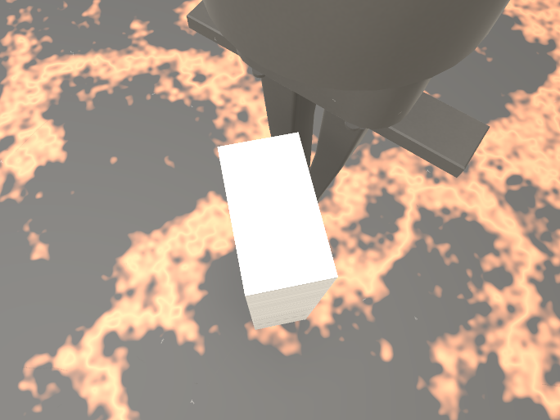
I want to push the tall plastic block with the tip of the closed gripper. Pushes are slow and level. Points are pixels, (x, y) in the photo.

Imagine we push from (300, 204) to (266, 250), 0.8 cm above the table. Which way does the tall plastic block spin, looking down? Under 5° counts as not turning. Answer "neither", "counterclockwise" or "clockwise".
counterclockwise
